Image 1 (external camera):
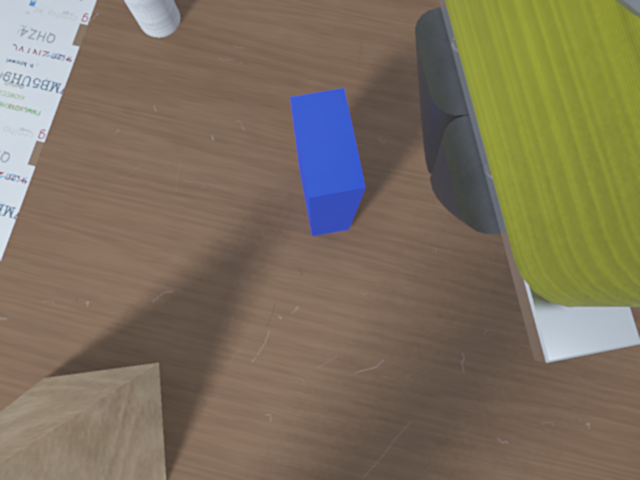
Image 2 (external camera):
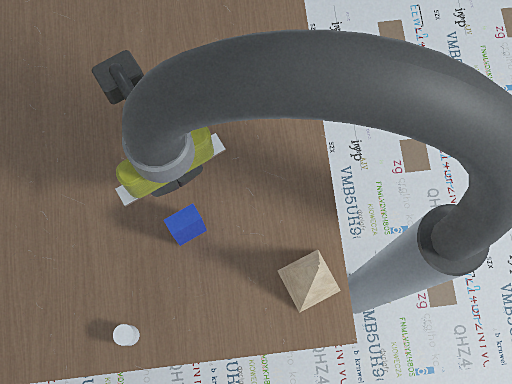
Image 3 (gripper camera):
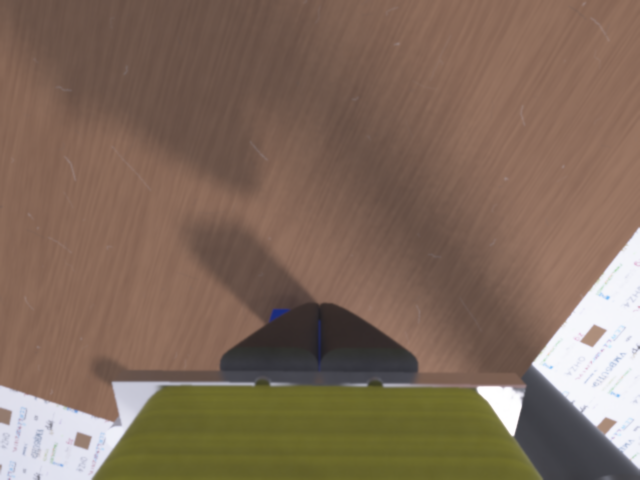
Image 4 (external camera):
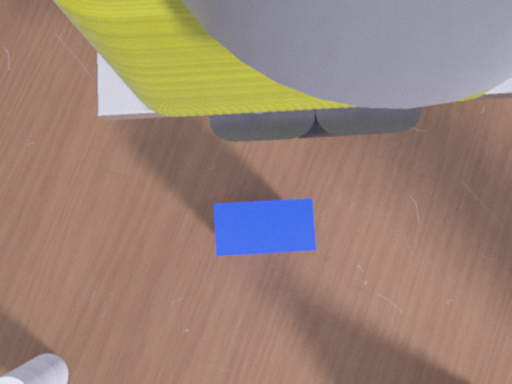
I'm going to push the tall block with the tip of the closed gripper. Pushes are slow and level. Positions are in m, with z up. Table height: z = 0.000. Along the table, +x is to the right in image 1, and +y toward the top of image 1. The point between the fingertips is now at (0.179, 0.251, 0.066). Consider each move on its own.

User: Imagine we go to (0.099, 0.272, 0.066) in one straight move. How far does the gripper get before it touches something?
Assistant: About 0.028 m

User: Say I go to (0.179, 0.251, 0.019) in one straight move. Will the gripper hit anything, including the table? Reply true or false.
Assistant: false
